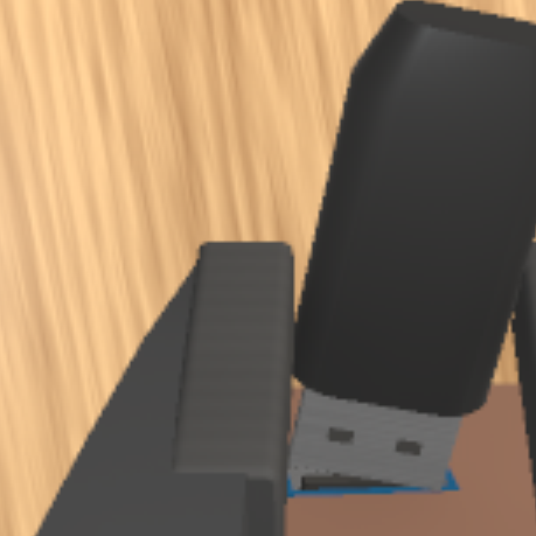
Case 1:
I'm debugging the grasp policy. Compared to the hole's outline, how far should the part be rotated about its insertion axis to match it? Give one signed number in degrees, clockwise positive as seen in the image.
-15°

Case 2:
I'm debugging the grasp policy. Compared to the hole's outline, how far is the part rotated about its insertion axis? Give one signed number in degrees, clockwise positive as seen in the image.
15°

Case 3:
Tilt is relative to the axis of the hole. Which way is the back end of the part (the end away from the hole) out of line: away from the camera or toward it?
Away from the camera

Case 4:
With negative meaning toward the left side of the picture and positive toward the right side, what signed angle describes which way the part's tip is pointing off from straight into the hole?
-2°
